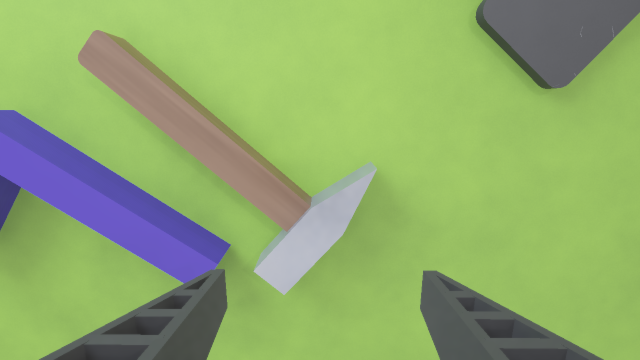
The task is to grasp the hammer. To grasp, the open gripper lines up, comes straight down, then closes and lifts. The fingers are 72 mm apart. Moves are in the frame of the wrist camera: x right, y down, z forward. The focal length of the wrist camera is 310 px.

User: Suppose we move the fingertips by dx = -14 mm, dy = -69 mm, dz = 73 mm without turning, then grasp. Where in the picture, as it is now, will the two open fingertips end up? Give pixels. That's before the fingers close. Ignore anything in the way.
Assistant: (240, 133) and (359, 133)

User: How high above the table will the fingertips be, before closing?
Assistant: 13 mm

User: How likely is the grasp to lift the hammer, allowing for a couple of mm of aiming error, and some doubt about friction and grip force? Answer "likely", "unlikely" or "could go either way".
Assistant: unlikely
